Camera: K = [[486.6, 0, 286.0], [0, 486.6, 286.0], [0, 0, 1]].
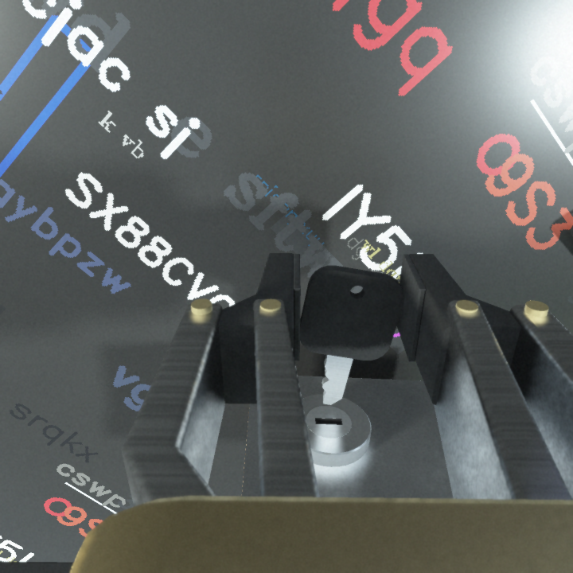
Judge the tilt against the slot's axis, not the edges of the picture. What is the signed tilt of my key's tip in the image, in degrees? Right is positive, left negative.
-6°
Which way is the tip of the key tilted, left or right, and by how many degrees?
Left, 6 degrees
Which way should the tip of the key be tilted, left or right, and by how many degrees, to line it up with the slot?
Right, 6 degrees
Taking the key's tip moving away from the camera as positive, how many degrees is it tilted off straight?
-3°
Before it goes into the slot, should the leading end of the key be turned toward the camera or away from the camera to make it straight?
away
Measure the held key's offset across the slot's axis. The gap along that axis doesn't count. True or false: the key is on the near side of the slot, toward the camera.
False
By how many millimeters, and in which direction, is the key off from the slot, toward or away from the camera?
5.2 mm away from the camera
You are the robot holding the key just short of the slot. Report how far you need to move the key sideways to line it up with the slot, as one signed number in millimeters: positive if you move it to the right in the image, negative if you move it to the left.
+1.3 mm
